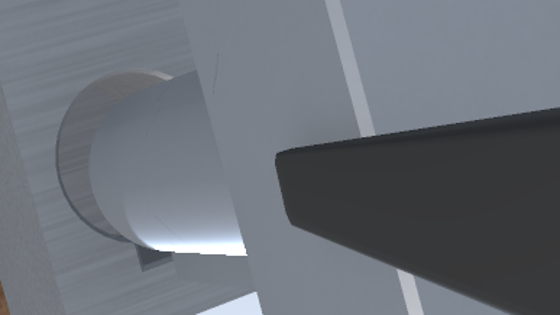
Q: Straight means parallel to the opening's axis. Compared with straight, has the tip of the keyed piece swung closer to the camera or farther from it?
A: farther
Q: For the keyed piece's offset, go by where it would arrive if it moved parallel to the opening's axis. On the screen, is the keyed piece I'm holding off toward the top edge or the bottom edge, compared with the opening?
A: bottom
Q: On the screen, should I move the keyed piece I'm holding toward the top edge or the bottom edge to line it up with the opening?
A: top
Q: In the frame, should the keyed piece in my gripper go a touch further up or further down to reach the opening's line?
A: up
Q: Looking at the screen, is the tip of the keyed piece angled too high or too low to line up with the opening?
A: Too low
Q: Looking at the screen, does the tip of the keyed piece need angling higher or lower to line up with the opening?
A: Higher
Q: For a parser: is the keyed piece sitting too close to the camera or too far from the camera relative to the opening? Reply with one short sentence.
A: It is too far from the camera.
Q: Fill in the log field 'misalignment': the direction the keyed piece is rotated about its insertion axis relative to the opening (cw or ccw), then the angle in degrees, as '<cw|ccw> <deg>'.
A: cw 2
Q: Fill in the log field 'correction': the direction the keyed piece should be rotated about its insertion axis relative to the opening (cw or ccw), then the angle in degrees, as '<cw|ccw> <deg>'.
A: ccw 2
